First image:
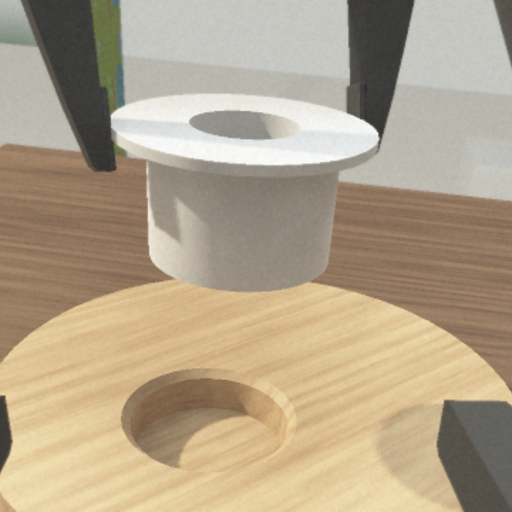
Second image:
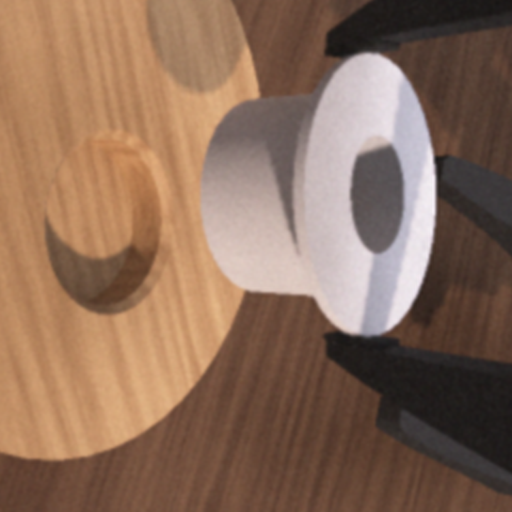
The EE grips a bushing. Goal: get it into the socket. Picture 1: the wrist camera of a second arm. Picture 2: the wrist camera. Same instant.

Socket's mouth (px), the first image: [209, 415]
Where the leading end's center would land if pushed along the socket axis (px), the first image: [232, 408]
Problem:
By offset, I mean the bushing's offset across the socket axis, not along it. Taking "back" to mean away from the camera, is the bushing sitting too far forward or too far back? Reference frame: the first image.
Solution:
too far back
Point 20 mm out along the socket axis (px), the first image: [211, 342]
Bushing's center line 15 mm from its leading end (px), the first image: [242, 181]
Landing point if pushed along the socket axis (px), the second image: [110, 195]
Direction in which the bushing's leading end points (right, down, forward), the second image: [-0.83, 0.00, 0.56]
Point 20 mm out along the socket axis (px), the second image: [182, 223]
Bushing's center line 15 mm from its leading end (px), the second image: [327, 194]
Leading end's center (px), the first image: [239, 252]
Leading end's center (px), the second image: [260, 195]
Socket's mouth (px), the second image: [113, 222]
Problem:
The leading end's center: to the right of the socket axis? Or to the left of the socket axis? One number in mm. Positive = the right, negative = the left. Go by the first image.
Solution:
5
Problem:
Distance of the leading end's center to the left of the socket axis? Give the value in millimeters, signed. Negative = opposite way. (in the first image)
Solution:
-5
